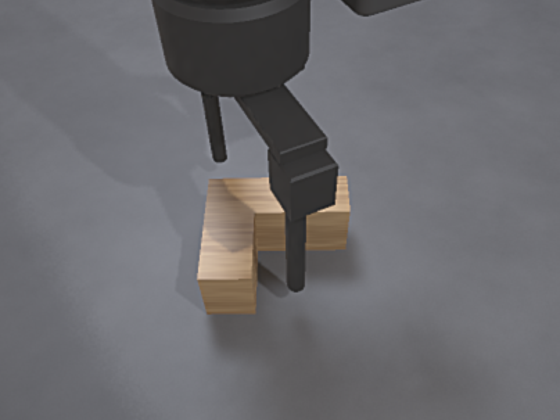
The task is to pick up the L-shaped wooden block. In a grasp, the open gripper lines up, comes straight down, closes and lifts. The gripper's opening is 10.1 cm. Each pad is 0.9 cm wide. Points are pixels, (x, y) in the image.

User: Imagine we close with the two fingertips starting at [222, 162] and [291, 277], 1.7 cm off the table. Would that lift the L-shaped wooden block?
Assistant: No.
